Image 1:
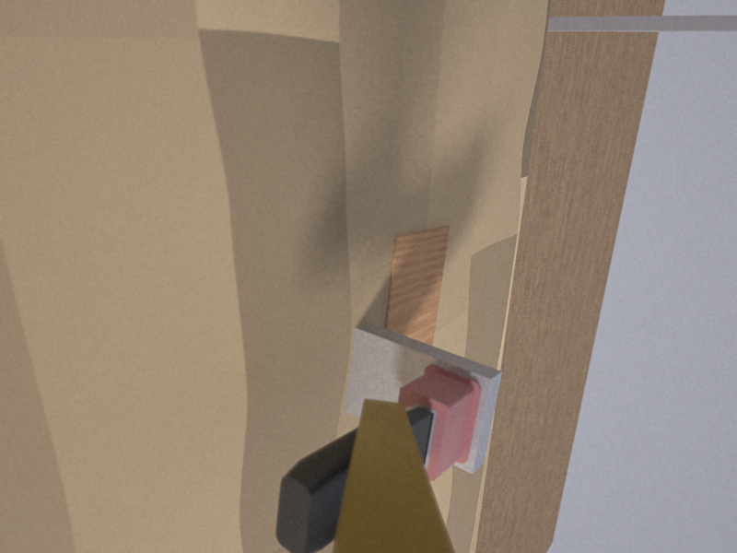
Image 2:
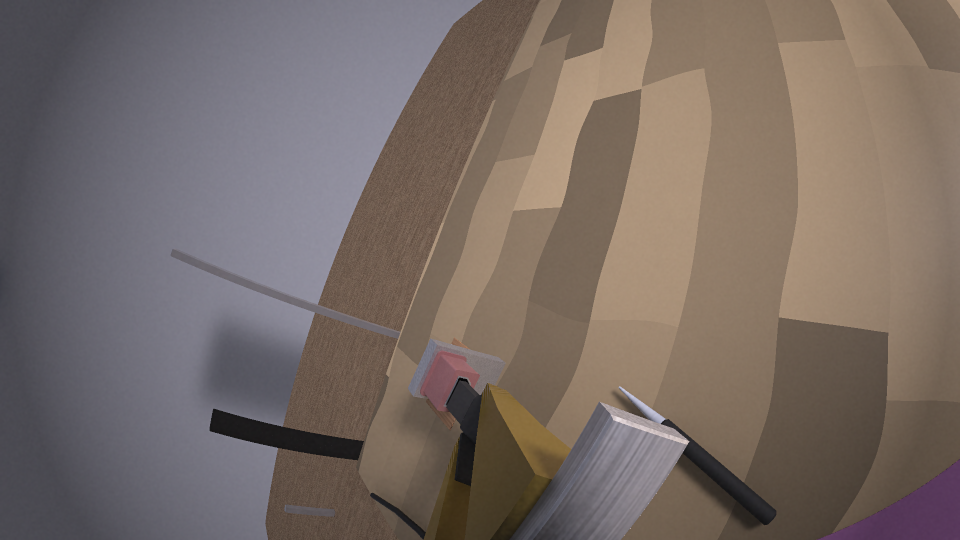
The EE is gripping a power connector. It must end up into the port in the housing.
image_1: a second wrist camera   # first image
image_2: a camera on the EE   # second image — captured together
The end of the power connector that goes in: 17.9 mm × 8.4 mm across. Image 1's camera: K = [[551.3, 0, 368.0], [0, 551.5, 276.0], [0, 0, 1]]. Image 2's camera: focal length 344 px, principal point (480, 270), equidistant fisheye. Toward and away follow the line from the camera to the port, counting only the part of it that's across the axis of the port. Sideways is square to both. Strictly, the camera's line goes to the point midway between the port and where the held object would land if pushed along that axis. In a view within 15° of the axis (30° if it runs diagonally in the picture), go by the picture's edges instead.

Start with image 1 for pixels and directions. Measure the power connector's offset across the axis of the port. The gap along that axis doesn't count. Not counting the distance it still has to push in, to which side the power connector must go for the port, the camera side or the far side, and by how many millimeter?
To the far side, 0.9 mm.
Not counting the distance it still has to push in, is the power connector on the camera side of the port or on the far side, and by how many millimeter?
On the camera side, 0.9 mm.
